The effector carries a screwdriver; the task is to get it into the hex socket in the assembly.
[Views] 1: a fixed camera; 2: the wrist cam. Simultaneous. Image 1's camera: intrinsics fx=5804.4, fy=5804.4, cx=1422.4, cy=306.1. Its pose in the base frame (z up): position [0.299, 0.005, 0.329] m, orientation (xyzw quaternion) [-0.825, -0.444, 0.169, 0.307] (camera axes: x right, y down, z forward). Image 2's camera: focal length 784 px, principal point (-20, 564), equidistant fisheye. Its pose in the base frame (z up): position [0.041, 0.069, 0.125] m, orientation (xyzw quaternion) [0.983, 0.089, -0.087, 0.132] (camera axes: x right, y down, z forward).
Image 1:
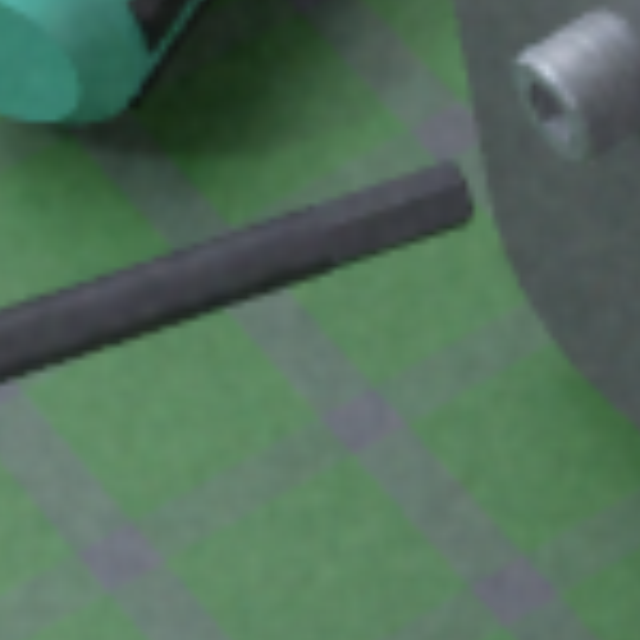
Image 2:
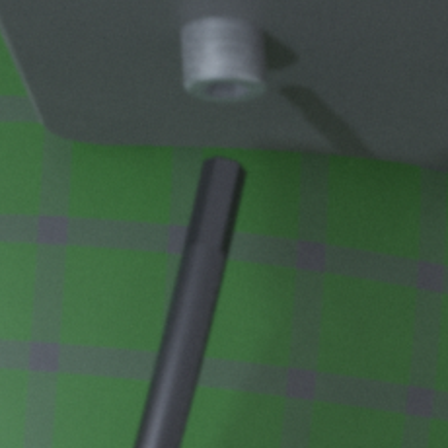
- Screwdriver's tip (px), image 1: (463, 191)
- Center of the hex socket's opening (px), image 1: (549, 112)
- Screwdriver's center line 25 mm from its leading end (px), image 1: (102, 312)
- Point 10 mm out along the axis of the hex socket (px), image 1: (427, 188)
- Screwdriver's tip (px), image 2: (225, 163)
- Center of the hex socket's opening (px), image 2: (226, 90)
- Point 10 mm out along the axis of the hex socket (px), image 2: (230, 182)
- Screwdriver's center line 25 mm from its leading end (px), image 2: (171, 392)
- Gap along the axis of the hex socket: 7 mm
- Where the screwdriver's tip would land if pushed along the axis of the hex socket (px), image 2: (222, 97)
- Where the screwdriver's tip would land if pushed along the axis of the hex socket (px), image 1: (552, 135)
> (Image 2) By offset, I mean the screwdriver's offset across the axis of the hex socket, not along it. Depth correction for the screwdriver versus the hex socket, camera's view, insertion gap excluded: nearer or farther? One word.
nearer
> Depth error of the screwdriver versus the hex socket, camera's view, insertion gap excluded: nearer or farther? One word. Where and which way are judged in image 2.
farther
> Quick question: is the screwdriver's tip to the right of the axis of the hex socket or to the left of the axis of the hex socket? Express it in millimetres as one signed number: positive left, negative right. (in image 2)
0
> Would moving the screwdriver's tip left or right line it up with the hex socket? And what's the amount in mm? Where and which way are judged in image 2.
0 mm
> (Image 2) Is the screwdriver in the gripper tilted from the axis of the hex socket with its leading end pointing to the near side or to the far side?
Far side
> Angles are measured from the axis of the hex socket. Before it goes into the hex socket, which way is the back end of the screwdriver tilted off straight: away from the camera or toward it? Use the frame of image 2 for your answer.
The back end is tilted 6.1° toward the camera.
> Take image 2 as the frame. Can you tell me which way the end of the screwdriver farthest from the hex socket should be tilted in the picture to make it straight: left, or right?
Right
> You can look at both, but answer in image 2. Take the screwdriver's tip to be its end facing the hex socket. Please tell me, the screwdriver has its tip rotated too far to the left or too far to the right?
Too far to the right.
